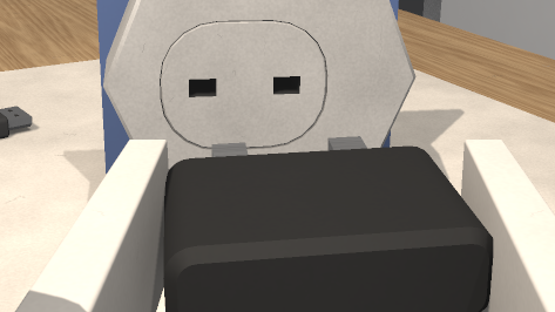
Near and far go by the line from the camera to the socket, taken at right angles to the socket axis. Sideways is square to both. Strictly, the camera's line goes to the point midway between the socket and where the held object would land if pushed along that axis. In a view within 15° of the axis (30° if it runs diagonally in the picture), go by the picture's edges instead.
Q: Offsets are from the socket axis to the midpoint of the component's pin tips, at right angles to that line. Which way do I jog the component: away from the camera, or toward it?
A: away

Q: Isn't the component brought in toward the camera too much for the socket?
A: Yes

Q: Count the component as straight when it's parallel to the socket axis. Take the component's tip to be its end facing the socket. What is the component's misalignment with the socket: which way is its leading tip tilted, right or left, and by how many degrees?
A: Right, 2 degrees

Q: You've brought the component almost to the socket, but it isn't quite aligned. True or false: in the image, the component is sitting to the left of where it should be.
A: False
